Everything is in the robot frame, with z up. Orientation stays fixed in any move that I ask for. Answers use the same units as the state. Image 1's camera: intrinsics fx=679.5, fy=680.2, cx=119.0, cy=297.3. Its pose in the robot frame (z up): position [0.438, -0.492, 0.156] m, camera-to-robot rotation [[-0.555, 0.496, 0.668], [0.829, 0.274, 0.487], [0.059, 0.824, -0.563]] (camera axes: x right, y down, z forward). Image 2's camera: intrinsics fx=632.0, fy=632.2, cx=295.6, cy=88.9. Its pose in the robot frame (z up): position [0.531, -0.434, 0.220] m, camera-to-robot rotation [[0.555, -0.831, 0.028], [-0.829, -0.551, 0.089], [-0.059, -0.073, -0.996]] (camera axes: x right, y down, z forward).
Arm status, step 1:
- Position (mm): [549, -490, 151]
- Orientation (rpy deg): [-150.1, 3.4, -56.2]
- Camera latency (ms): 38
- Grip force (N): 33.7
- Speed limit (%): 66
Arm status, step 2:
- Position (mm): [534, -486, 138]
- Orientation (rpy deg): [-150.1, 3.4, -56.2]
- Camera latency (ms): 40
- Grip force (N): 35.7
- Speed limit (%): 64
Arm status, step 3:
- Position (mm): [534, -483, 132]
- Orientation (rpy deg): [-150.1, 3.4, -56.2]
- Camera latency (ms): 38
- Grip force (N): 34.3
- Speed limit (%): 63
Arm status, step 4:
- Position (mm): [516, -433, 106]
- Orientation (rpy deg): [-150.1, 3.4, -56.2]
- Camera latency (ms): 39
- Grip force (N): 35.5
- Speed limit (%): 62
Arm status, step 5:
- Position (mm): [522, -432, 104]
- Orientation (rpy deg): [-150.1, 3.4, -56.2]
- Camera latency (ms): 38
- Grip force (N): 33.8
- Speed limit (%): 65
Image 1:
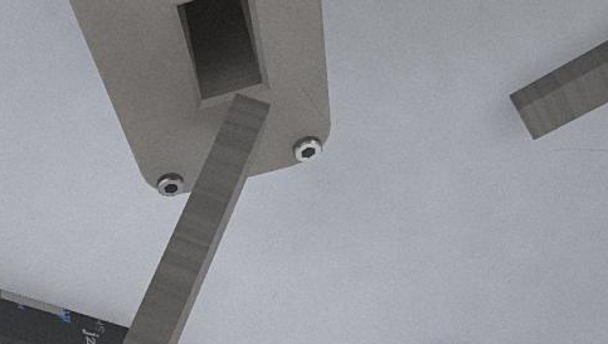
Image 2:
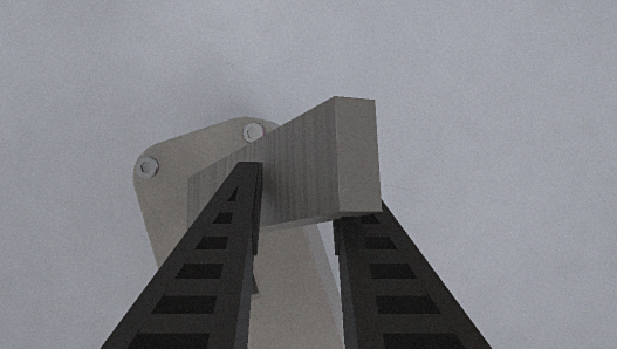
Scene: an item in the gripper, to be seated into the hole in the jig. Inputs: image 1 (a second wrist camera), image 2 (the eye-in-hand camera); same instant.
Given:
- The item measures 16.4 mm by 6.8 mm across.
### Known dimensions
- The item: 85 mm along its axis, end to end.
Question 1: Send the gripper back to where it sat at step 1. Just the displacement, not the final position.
[27, -58, 47]
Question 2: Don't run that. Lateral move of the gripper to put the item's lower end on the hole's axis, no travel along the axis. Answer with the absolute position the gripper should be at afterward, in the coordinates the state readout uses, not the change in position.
[514, -445, 104]
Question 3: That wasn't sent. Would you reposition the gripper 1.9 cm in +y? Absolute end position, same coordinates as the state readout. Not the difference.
[522, -413, 104]
